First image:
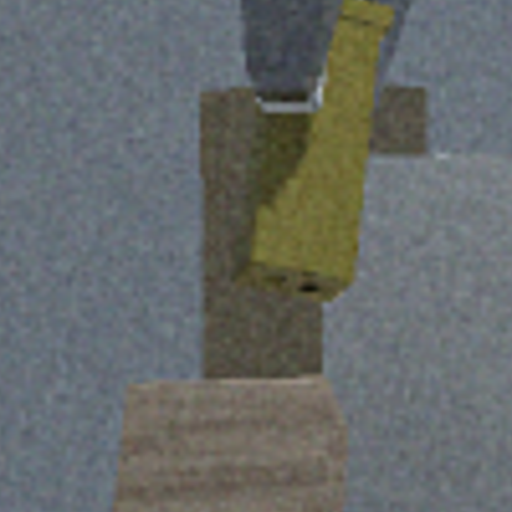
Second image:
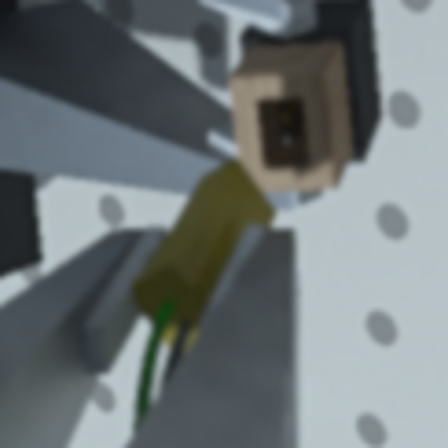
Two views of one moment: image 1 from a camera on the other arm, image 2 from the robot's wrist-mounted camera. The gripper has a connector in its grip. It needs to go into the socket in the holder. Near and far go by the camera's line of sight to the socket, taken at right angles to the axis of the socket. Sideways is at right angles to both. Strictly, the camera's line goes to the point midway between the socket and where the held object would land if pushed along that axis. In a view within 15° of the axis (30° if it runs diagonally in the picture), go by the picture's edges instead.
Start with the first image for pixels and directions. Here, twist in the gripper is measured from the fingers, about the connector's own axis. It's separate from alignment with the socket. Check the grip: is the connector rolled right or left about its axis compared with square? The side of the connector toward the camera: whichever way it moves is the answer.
right

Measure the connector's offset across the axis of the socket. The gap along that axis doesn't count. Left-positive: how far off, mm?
-3.3 mm

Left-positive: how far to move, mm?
3.3 mm

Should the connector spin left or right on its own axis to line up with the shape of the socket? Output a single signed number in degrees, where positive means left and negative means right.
29

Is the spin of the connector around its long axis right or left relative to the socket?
right

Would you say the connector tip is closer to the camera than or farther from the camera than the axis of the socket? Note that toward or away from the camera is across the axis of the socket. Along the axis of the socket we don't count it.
closer

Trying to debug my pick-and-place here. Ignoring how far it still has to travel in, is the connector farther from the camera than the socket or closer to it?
Closer

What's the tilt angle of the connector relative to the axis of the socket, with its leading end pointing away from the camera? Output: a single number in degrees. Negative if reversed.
1

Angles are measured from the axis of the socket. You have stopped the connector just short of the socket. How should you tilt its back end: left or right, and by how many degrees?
Left, 3°

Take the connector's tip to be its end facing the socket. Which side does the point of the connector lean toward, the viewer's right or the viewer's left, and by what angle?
The viewer's left, 3°

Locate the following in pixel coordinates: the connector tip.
(292, 284)

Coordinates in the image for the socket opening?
(242, 403)

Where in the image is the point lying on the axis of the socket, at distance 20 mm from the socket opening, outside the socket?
(260, 180)

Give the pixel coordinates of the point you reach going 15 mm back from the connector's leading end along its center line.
(311, 121)

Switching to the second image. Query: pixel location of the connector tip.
(239, 194)

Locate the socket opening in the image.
(283, 133)

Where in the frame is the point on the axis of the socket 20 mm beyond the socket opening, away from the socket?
(245, 201)

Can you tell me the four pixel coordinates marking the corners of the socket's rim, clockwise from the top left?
(255, 98), (303, 95), (311, 168), (262, 171)

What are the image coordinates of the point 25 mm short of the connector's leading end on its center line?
(181, 307)

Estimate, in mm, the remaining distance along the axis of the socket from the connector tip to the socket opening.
8.7 mm

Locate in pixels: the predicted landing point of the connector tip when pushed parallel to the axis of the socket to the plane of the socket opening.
(256, 165)

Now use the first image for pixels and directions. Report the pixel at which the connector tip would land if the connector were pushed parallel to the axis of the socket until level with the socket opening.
(285, 386)
